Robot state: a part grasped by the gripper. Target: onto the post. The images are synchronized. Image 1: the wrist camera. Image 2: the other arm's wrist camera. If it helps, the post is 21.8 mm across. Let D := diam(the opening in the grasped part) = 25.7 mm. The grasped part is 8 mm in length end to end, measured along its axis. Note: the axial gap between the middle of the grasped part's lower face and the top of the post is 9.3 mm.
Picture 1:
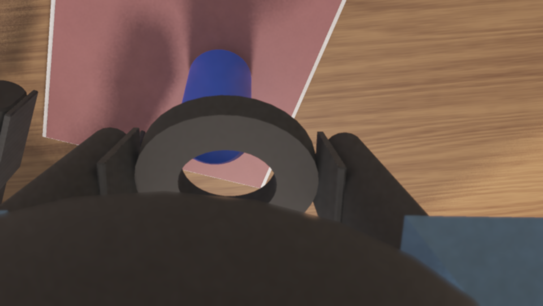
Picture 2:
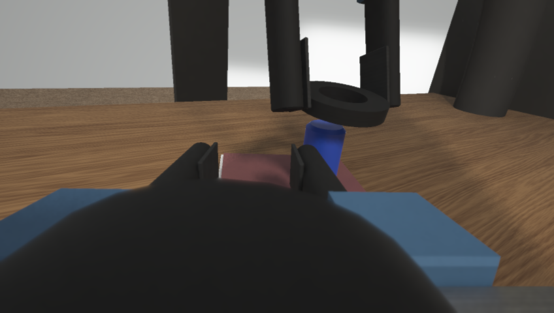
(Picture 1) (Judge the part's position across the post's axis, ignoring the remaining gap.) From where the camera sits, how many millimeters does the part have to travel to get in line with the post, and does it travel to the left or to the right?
5 mm, to the left
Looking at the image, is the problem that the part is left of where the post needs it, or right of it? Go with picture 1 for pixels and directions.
It's right of it.
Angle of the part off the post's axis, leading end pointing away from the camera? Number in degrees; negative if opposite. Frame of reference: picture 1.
-7
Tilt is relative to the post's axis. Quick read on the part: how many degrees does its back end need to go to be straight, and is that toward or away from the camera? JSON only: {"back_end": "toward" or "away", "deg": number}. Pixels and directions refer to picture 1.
{"back_end": "toward", "deg": 7}
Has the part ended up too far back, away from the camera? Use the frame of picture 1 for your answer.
Yes
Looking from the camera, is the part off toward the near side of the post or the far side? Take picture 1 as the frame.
Far side
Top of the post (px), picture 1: (213, 139)
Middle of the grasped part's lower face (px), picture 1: (228, 164)
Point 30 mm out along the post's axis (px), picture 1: (204, 213)
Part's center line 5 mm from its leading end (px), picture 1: (228, 178)
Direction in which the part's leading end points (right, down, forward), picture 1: [-0.02, -0.69, 0.72]
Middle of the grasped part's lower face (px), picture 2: (338, 108)
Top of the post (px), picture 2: (326, 124)
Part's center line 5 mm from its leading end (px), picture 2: (341, 99)
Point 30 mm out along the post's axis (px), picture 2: (336, 66)
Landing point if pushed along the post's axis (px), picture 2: (335, 125)
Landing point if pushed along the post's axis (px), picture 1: (230, 144)
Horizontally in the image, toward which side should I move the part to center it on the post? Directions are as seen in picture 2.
The left.
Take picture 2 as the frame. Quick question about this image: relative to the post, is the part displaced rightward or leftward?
It's displaced rightward.
